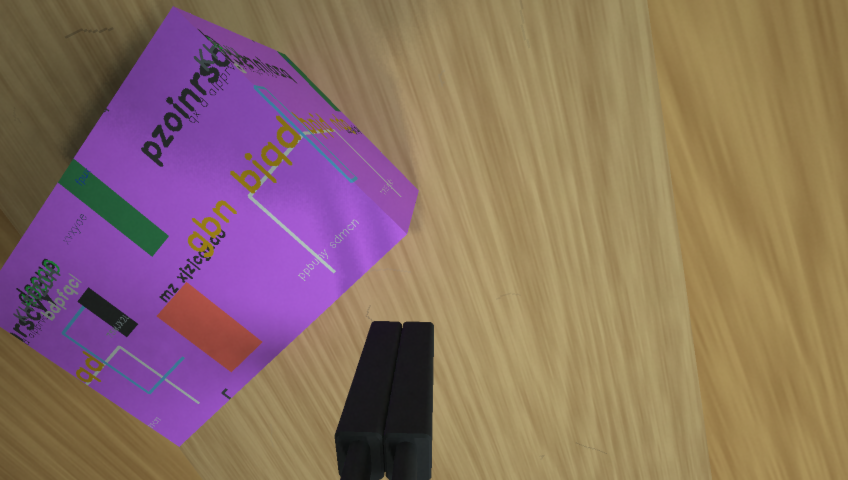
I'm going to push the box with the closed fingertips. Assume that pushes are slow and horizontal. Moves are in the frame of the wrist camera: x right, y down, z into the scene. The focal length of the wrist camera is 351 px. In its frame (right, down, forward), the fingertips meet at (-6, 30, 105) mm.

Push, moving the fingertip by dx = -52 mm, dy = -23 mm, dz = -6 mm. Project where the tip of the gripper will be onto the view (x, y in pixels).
(217, 261)

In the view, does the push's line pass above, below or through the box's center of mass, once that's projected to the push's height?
Through it

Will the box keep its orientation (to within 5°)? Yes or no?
Yes
